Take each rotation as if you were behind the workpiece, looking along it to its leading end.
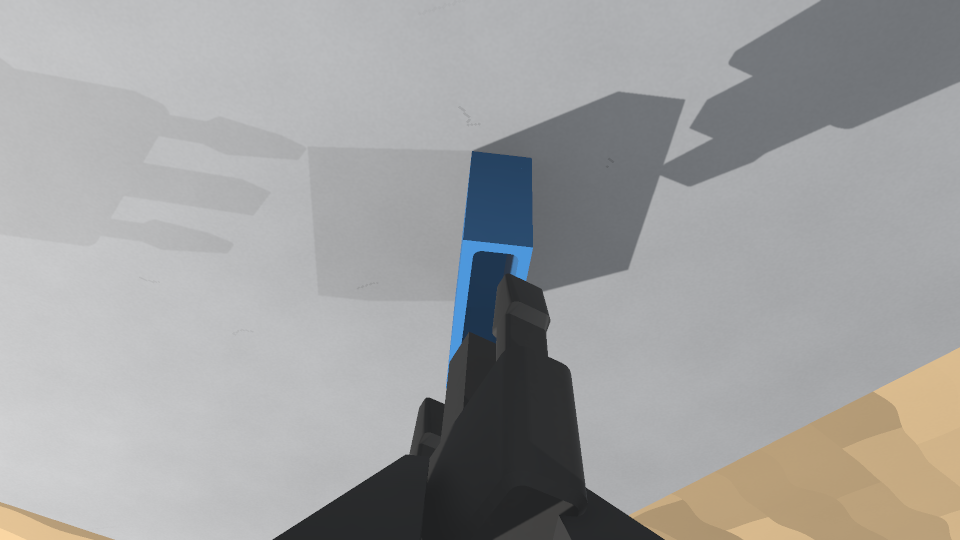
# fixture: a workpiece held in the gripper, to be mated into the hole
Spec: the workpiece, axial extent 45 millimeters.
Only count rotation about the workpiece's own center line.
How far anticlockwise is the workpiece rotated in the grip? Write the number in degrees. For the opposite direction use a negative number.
-22
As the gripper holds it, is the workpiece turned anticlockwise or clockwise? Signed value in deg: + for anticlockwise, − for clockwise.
-22
